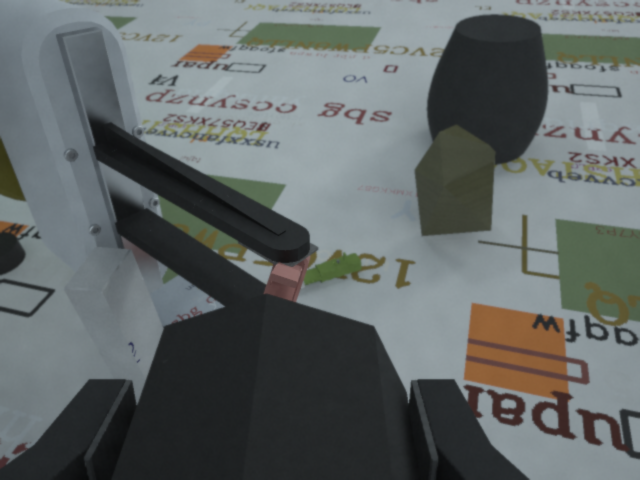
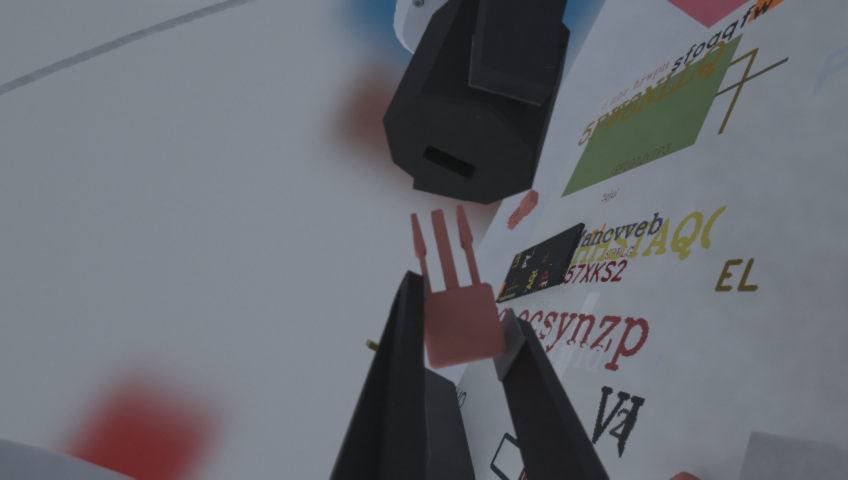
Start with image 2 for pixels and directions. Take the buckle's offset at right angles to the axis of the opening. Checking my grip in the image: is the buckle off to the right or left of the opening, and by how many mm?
Right, 1.6 mm

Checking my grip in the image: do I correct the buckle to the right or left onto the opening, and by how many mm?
Left, 1.6 mm

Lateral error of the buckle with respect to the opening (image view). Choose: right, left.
Right

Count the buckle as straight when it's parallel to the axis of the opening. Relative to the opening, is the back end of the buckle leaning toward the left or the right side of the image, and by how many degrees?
Toward the right side, 30 degrees

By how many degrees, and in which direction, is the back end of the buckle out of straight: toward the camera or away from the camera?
5°, away from the camera

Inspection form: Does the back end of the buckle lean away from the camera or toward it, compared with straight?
The back end leans 5° away from the camera.

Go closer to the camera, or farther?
Farther.

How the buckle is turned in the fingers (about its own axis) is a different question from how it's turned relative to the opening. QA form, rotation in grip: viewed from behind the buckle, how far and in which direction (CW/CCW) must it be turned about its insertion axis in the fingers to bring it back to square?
18° CW

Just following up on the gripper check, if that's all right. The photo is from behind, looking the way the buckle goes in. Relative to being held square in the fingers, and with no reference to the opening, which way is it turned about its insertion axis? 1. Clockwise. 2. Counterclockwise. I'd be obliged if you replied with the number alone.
2

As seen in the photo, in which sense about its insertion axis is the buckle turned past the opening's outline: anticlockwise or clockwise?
anticlockwise
